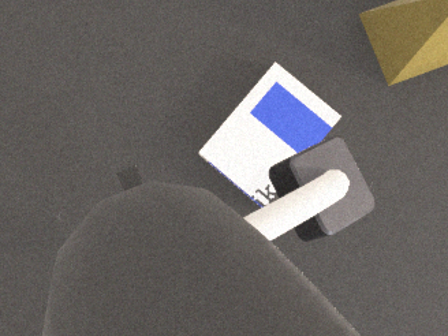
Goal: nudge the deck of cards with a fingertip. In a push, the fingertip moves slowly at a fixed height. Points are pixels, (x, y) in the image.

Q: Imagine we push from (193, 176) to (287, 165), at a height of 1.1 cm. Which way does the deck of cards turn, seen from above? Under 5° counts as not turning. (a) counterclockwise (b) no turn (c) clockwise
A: a
